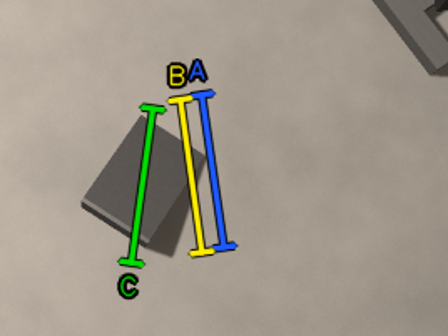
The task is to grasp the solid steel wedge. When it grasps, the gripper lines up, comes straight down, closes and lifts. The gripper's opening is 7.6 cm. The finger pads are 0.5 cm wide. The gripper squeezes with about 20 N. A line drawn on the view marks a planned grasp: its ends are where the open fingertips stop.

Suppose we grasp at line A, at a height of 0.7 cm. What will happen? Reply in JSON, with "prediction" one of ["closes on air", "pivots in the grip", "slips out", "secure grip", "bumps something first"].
{"prediction": "closes on air"}
